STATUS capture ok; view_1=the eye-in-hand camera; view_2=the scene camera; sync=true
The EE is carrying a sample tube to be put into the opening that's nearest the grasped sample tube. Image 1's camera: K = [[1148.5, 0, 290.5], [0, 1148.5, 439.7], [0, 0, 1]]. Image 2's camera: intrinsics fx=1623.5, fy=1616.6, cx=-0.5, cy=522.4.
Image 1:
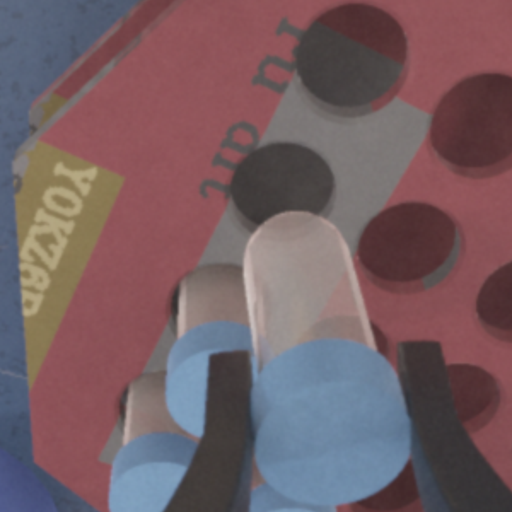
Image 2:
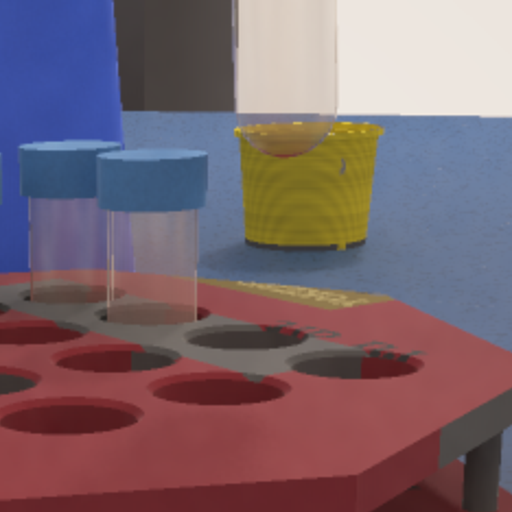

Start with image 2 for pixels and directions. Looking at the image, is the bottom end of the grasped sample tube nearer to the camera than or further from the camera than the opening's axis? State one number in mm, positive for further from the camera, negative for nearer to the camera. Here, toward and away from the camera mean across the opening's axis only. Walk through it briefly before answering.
Image 2: leading end at (287, 156), opening at (245, 336)
Image 1: leading end at (291, 240), opening at (283, 195)
Let g be the gap along the axis, d the offset away from image 2's camera, and s the offset to the right in image 2
s ≈ 5.8 mm
In image 2 it looks 27.0 mm out along the axis: 0.98 g + 0.2 d = 27.0
In image 1 it looks 0.5 mm across the axis (right is positive): -0.95 d - 0.3 s = 0.5
Solving: g = 28.0 mm, d = -2.4 mm
So: -2.4
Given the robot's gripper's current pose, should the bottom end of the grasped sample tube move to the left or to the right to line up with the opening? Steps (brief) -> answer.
Leading end at (287, 156), opening at (245, 336)
Gap along the axis ≈ 28.1 mm
Pushed straight in, it lands at (282, 339)
Its miss has a component of 37.6 px to the right
Scale that way ≈ 6.49 px/mm
Offset = 37.6 / 6.49 = 5.8 mm
So: Left
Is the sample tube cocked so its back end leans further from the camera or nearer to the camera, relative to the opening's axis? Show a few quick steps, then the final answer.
If it were straight, the sample tube would be seen about 84° from end-on
It's seen about 83° from end-on
Its back end leans 84 - 83 = 1° nearer to the camera, so its leading end points further from the camera
So: Nearer
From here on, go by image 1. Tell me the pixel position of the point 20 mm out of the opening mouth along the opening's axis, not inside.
(289, 252)
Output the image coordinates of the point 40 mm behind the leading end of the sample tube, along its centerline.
(326, 406)
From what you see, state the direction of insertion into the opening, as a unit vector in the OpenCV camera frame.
[-0.05, -0.60, 0.79]
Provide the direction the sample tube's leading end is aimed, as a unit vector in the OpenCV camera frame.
[-0.10, -0.63, 0.77]
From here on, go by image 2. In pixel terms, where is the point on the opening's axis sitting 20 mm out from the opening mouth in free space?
(247, 208)
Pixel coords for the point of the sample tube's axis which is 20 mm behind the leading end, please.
(284, 17)
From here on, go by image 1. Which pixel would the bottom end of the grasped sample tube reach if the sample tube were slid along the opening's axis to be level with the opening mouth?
(282, 160)
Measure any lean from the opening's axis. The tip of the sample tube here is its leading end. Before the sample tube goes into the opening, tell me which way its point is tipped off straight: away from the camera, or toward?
Toward
